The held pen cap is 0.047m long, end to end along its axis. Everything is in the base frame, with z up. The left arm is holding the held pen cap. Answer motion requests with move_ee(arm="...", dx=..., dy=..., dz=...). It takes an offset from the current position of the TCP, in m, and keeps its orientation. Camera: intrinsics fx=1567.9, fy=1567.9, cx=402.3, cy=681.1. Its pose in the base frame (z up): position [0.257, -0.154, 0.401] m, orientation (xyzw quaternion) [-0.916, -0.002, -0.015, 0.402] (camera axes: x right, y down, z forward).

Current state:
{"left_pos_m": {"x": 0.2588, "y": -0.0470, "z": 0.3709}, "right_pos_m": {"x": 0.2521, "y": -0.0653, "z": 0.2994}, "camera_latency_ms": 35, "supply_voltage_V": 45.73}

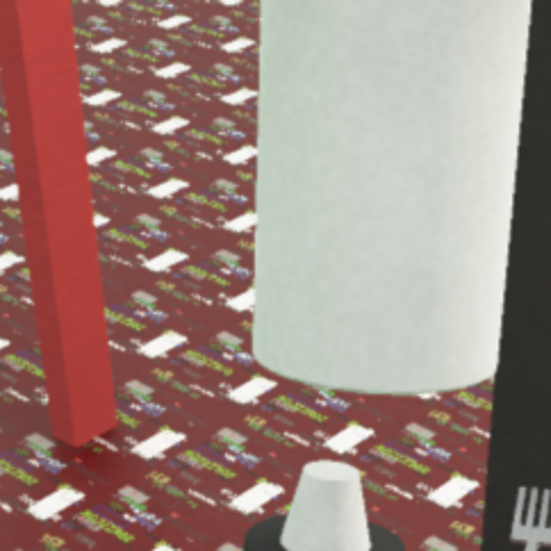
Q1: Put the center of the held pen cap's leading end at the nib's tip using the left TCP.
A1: move_ee(arm="left", dx=-0.0032, dy=0.0009, dz=-0.0103)
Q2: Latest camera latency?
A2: 35 ms
